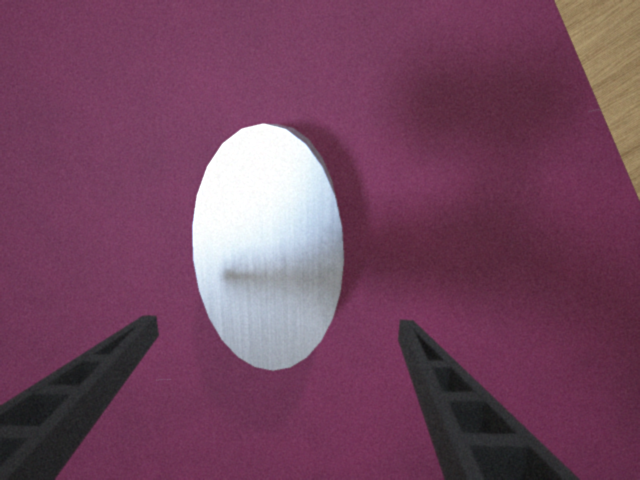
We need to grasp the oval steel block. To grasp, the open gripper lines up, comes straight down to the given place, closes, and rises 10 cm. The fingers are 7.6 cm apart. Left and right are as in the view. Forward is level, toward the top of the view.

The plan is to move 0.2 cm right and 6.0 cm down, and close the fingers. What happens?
A finger hits the oval steel block on the way in.

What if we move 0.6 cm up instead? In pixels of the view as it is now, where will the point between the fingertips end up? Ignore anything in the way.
(276, 338)

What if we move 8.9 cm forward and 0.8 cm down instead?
(270, 15)

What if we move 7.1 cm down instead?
(294, 253)

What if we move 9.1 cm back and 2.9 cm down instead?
(291, 469)

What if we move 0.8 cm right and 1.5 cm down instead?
(304, 305)

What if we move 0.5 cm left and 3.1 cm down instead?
(274, 287)
